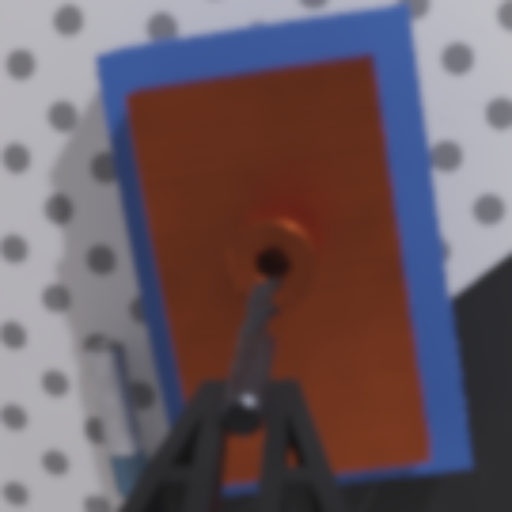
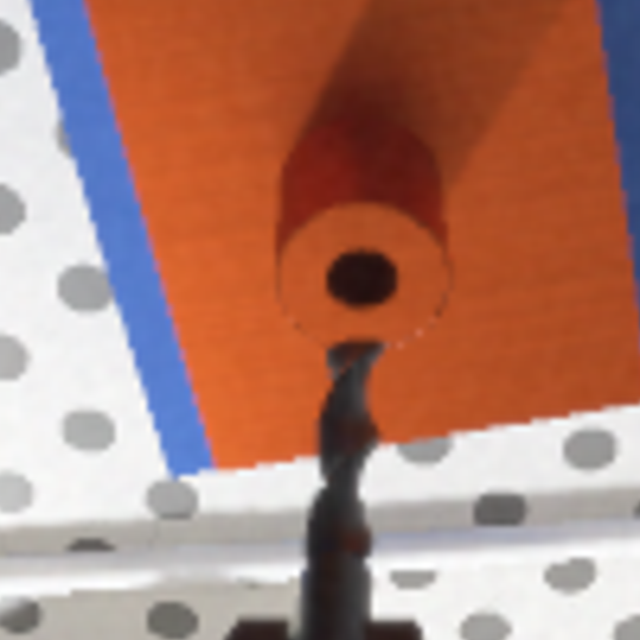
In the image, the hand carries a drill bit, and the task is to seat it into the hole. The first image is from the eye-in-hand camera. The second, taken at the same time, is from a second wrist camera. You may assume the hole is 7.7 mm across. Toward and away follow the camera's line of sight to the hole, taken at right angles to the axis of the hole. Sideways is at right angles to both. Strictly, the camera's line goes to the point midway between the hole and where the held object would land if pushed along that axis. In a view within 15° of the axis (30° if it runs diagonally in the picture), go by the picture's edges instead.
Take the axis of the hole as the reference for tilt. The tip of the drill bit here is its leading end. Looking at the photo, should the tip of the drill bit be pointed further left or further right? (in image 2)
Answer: It should be pointed further left.
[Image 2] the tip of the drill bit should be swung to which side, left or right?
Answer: left
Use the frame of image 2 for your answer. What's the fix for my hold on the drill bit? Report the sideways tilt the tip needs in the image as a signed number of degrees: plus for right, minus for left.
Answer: -4°
